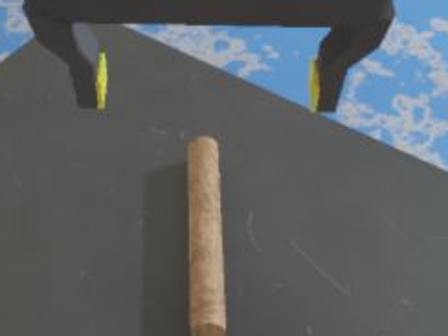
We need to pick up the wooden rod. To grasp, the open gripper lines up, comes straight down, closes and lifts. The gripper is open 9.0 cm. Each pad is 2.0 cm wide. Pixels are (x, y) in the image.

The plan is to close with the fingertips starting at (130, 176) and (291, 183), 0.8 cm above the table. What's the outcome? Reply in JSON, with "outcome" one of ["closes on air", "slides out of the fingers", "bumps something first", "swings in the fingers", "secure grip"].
{"outcome": "secure grip"}
